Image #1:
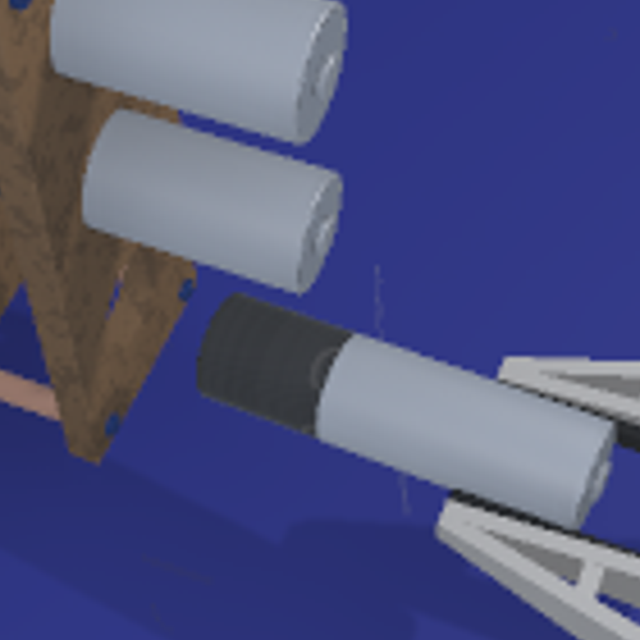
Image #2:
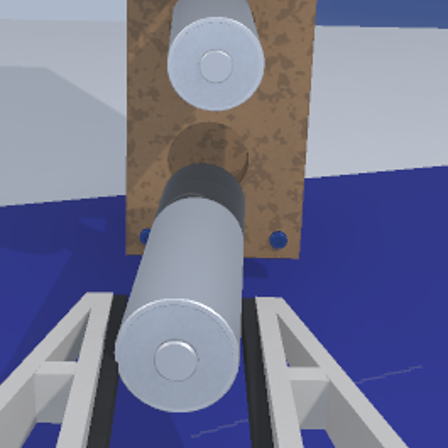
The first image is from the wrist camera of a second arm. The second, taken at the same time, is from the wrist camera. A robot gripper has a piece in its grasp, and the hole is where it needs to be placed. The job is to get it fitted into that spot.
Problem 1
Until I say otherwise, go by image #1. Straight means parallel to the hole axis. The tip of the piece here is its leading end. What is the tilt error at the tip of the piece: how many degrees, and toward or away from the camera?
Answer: 6° away from the camera
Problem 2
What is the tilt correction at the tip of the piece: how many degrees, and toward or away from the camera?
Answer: 6° toward the camera
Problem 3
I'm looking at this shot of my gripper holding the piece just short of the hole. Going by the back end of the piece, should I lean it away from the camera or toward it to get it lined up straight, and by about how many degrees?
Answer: Away from the camera, 6°
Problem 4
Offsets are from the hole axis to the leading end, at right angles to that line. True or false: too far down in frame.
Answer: True
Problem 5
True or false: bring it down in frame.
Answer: False
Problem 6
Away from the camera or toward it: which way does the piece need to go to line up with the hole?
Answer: toward
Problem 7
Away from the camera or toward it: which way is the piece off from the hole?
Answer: away
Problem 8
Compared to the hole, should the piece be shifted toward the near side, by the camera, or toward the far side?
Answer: Toward the near side, 2.3 mm.
